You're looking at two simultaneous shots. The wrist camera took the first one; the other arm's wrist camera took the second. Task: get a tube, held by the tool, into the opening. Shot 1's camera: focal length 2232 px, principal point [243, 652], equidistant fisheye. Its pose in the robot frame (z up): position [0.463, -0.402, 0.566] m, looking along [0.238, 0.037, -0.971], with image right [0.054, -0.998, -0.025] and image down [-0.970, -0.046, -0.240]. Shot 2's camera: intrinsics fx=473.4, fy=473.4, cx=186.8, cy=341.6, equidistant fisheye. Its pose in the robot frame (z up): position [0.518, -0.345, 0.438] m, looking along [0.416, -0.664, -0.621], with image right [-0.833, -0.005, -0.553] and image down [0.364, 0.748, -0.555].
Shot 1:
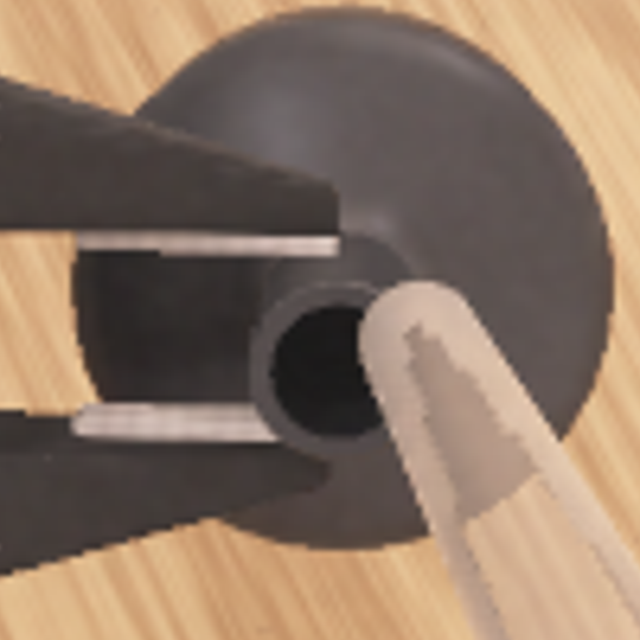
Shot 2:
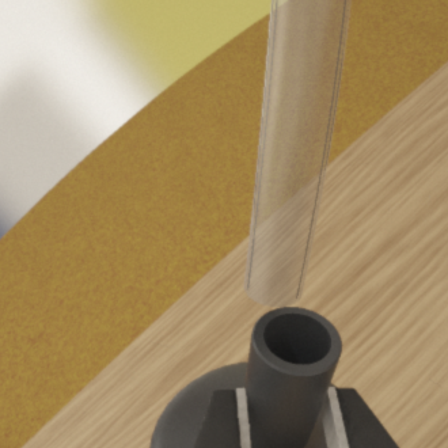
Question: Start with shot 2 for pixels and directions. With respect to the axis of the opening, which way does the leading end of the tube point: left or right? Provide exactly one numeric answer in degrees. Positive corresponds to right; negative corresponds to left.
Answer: -0.2
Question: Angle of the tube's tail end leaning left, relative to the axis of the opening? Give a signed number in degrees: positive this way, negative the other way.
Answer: -0.2
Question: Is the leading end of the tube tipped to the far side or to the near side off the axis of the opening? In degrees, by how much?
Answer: 5.8° to the near side
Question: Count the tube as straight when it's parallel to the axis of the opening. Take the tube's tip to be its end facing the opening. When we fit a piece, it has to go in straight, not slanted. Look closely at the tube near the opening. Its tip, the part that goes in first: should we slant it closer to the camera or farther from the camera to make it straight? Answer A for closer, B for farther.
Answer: B
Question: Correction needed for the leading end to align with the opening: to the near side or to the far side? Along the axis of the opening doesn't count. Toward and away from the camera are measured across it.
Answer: Near side
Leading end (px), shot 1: [419, 340]
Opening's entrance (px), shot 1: [338, 372]
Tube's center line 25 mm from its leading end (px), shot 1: [457, 413]
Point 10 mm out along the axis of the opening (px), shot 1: [337, 396]
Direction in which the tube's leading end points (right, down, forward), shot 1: [-0.04, -0.36, 0.93]
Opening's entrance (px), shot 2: [297, 337]
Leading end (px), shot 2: [273, 288]
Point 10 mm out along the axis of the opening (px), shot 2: [307, 297]
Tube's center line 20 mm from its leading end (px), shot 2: [288, 188]
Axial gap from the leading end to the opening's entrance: 5.6 mm
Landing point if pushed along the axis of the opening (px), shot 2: [269, 310]
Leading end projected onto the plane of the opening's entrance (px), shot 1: [417, 328]
